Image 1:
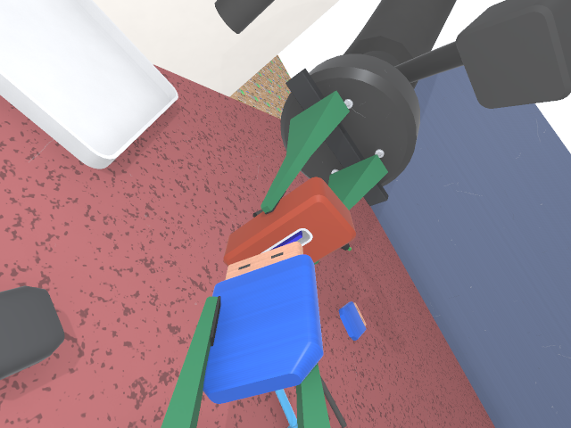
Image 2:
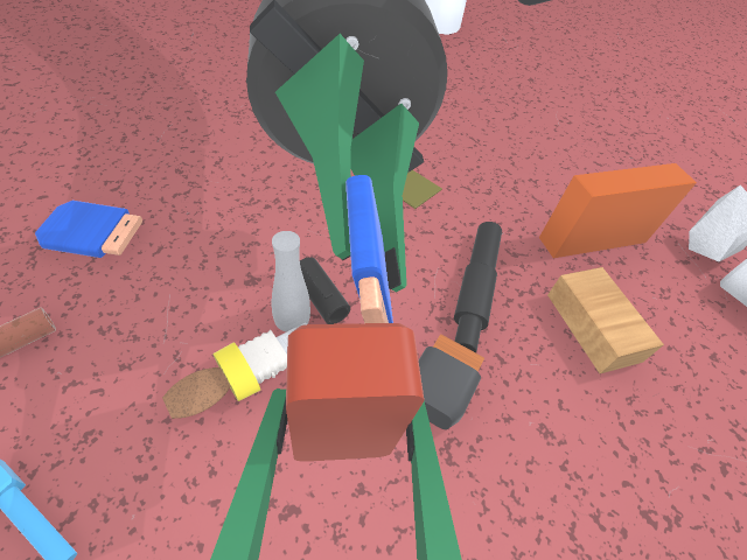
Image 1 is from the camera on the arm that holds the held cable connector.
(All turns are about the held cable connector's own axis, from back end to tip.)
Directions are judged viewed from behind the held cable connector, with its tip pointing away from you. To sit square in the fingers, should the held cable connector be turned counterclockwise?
No
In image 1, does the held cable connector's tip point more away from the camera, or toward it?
Away
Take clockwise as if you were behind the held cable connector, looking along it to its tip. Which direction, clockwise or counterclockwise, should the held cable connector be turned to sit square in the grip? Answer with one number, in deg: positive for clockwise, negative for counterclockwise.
30
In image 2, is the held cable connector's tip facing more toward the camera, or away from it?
Toward
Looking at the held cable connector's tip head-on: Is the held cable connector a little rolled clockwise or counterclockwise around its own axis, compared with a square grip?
Clockwise
